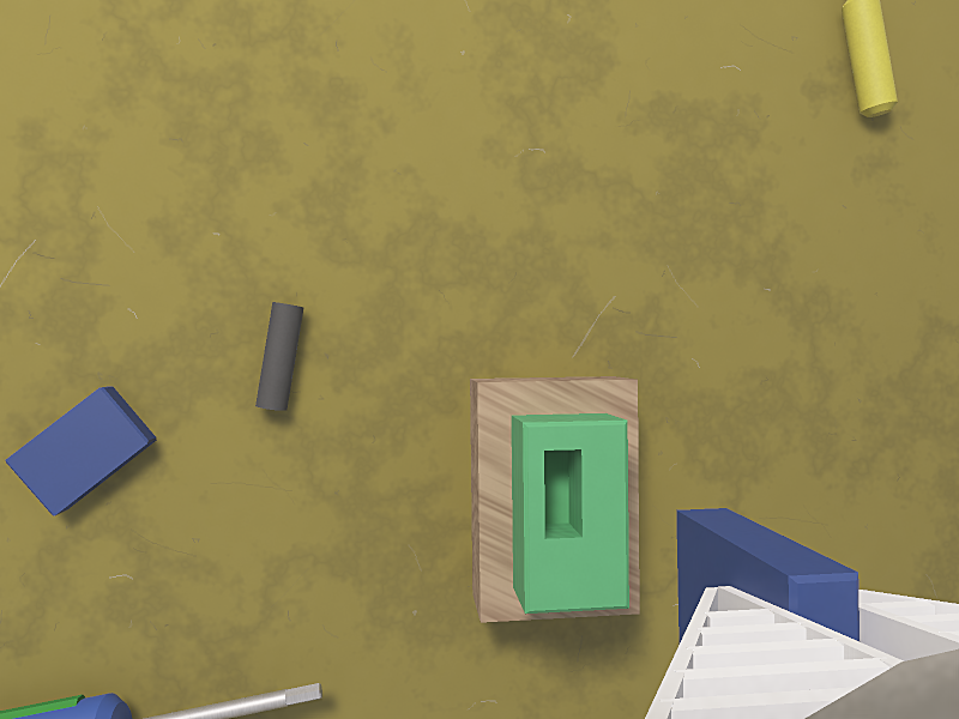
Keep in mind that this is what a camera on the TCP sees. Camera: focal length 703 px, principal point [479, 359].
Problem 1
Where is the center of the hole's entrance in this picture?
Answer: [563, 494]

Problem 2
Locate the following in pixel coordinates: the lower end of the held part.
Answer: [701, 575]

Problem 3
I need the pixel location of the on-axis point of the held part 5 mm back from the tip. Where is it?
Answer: [714, 585]

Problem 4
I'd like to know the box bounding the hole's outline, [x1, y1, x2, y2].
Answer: [544, 449, 582, 538]

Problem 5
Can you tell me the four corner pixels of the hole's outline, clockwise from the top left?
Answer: [544, 450], [581, 449], [582, 537], [545, 538]

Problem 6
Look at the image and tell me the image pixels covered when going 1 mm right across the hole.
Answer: 3.8

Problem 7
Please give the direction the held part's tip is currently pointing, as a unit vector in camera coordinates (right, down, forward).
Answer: [-0.09, 0.00, 1.00]

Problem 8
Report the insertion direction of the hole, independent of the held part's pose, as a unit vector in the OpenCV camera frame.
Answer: [-0.11, -0.02, 0.99]

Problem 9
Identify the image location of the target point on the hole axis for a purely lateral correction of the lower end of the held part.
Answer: [668, 591]

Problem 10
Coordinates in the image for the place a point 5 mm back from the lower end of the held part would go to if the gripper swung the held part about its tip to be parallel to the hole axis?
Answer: [715, 586]

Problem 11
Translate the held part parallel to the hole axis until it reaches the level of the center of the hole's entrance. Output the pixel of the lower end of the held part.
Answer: [583, 484]

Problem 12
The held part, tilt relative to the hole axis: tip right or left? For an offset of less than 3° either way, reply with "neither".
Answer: neither

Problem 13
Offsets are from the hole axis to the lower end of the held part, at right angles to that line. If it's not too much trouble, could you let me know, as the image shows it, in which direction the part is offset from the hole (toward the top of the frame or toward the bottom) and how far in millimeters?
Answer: Toward the top of the frame, 2.3 mm

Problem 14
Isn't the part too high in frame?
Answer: Yes

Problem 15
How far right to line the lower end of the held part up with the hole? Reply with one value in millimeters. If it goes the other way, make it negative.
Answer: -5.3

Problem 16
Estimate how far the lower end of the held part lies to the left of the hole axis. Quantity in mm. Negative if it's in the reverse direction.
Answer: -5.3

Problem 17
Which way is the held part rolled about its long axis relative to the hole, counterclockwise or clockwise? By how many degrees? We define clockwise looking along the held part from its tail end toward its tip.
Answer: 0°

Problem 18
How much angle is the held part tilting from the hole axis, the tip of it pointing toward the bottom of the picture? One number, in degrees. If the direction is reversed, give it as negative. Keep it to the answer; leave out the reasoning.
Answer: 1

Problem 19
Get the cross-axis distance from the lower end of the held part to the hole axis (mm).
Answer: 5.8 mm
